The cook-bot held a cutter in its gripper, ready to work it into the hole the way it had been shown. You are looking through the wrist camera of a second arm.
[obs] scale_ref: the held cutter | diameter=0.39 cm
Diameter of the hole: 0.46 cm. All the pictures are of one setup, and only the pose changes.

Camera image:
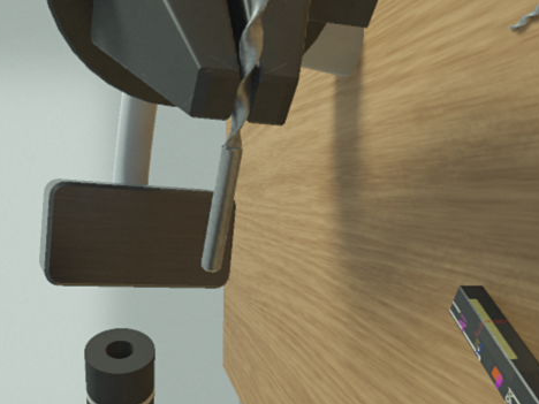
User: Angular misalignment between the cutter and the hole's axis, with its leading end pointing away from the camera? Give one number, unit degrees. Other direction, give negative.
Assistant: -1.4
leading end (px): [210, 267]
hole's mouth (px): [119, 349]
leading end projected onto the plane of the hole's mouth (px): [210, 269]
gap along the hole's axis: 0 mm

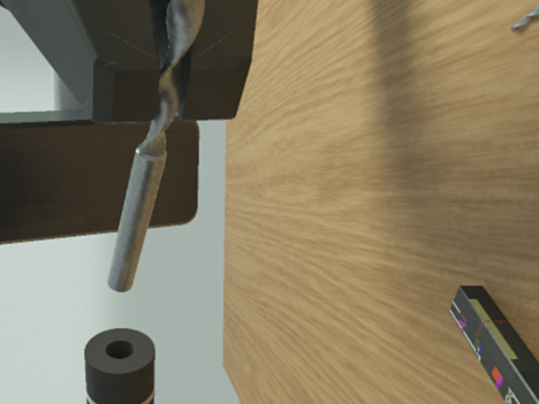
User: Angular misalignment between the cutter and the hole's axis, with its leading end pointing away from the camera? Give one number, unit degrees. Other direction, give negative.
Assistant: 15.5
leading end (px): [119, 284]
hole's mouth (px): [119, 349]
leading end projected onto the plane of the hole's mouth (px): [120, 344]
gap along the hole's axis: 11 mm

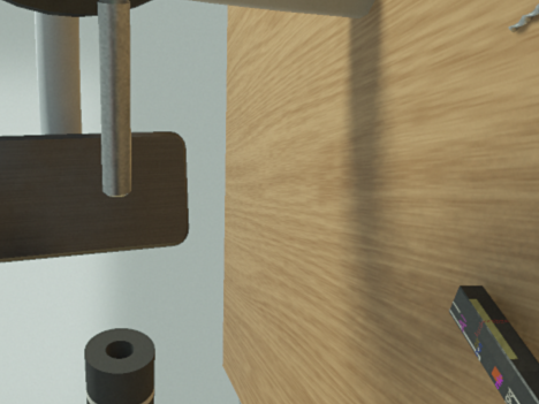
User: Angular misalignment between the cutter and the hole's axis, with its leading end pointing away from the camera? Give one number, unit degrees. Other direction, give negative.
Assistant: 0.0
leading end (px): [117, 192]
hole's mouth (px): [119, 349]
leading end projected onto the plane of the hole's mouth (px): [119, 349]
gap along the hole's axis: 27 mm

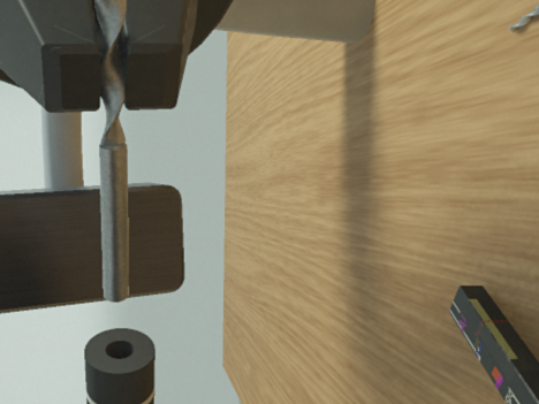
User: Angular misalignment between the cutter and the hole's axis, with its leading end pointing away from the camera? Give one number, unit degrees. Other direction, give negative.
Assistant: 0.0
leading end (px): [116, 297]
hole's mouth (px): [119, 349]
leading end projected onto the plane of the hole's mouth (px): [117, 339]
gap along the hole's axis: 8 mm

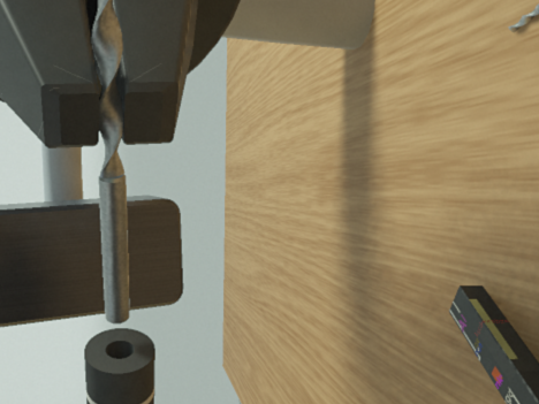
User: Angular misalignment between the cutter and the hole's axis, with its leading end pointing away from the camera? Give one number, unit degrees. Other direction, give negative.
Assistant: 2.1
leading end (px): [117, 318]
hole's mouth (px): [119, 349]
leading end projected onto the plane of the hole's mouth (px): [117, 336]
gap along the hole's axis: 4 mm

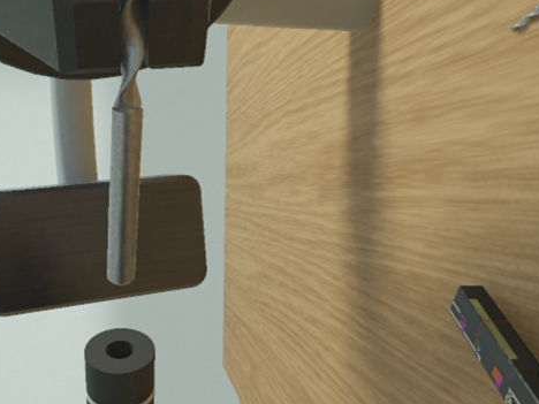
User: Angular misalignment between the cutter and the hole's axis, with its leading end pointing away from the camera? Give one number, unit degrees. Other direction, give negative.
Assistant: 0.8
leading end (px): [120, 278]
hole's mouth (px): [119, 349]
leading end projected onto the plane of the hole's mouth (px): [122, 362]
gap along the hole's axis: 15 mm

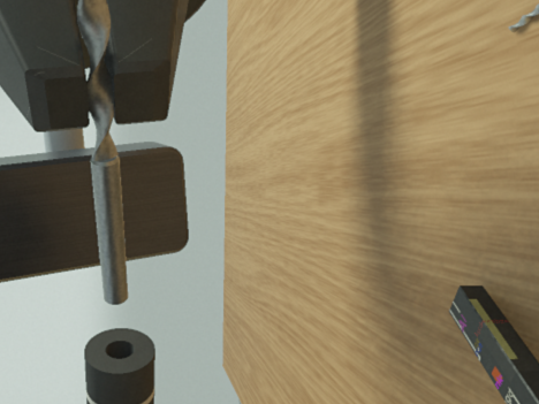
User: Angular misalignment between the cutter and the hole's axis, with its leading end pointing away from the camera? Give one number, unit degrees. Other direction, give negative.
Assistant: 7.1
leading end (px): [116, 298]
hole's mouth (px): [119, 349]
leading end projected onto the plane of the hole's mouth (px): [116, 334]
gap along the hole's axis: 7 mm

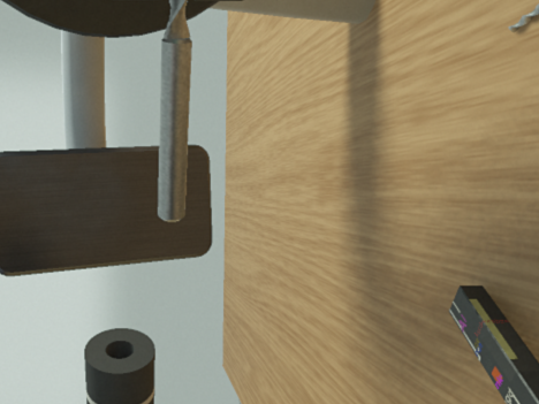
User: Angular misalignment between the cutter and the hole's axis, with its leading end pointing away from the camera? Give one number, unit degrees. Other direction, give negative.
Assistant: 1.0
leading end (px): [171, 216]
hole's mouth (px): [119, 349]
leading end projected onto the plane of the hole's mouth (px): [167, 342]
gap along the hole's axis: 23 mm
